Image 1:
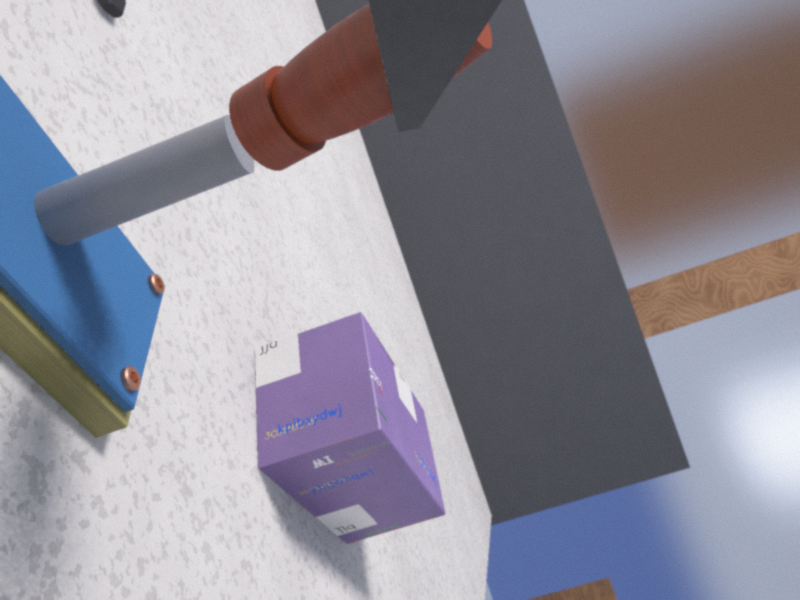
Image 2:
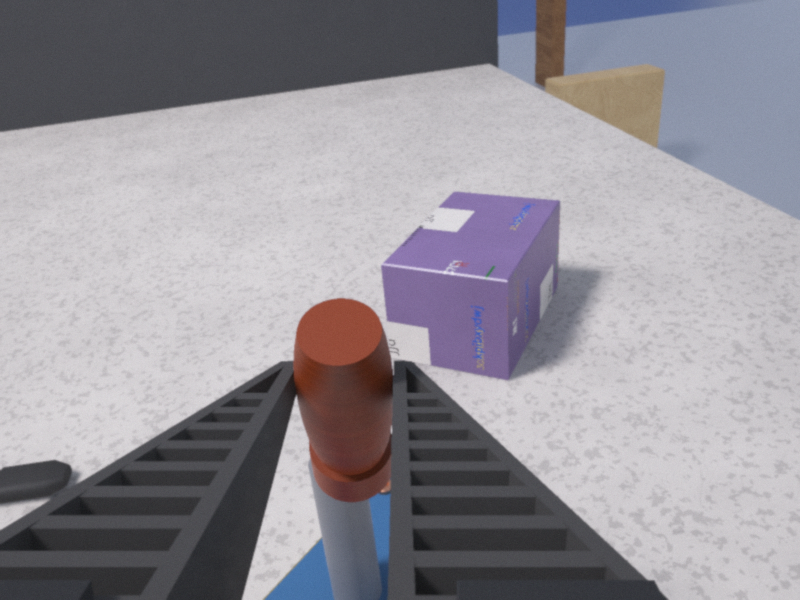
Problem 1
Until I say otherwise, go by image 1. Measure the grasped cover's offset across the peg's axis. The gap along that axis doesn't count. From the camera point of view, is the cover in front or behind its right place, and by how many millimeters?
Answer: In front, 13.3 mm
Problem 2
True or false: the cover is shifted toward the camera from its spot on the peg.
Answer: True
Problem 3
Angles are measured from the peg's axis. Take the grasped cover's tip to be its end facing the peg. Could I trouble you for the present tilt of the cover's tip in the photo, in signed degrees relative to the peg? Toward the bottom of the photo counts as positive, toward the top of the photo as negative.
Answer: +7°
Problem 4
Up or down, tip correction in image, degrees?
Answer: Up 7°
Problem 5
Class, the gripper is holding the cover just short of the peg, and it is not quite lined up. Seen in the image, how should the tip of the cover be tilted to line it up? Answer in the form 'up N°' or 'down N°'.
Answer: up 7°
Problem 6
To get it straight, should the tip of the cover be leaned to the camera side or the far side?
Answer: Lean it 19° to the camera side.
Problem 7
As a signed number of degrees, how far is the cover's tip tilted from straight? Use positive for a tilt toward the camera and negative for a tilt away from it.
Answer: -19°
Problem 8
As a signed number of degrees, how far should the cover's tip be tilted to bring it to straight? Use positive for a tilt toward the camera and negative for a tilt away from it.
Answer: +19°
